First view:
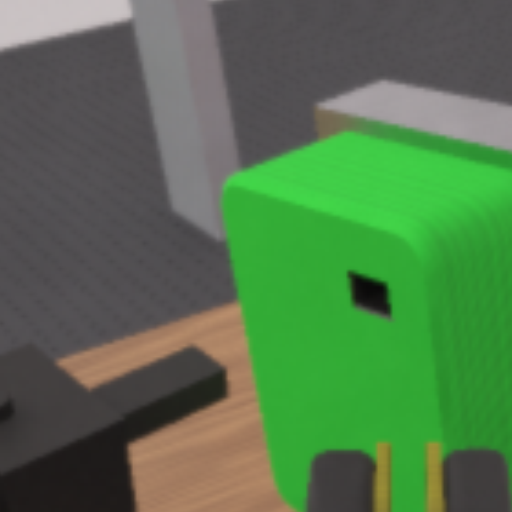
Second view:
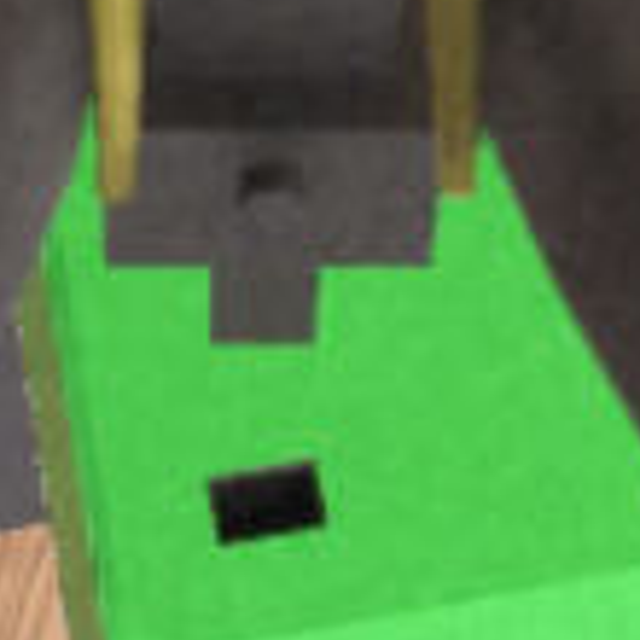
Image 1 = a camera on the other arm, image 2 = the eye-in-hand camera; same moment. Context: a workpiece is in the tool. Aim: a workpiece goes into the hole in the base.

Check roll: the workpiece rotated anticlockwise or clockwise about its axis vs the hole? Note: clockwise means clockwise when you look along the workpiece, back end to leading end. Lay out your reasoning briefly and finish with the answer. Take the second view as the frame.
Across its leading end, its midline runs from (208, 318) to (314, 319)
Matched to the hole, that would run from (209, 327) to (313, 310)
So it's rolled about 10° clockwise
=> clockwise
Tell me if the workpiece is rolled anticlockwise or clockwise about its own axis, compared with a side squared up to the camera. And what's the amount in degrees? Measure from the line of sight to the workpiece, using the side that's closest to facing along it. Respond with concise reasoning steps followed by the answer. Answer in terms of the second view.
Across its leading end, its midline runs from (208, 318) to (314, 319)
Square to the camera, that would run from (209, 317) to (314, 320)
So it's rolled about 2° anticlockwise
=> anticlockwise, 2°
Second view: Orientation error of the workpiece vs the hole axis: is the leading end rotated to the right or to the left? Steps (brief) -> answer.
Leading end at (261, 318)
30 mm back along its center line: (272, 55)
If it were straight, that would be at (256, 56)
The difference has a component of 16.2 px to the right
At about 17.33 px/mm, that's 16.2 / 17.33 = 0.9 mm
Its back end leans asin(0.9 / 30) = 2° that way, so its leading end points to the left
=> left
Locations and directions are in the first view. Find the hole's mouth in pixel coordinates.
(369, 295)
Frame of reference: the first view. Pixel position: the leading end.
(211, 370)
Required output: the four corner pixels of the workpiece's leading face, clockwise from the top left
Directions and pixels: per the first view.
(193, 343), (227, 367), (229, 397), (196, 372)
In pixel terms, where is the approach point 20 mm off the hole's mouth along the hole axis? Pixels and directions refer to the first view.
(249, 352)
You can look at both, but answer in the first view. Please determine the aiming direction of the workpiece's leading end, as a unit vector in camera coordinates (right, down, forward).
[0.74, -0.41, 0.54]
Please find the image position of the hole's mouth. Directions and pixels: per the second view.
(266, 502)
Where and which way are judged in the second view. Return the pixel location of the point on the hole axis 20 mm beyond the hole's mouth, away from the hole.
(263, 362)
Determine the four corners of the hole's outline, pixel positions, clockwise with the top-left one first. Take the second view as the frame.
(210, 481), (310, 462), (323, 522), (222, 541)
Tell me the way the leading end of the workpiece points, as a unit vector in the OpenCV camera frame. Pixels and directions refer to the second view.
[-0.04, 0.65, 0.76]
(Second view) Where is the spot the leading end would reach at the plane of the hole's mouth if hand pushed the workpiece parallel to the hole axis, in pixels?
(265, 503)
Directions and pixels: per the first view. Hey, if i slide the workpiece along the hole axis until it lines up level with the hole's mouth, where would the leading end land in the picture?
(370, 295)
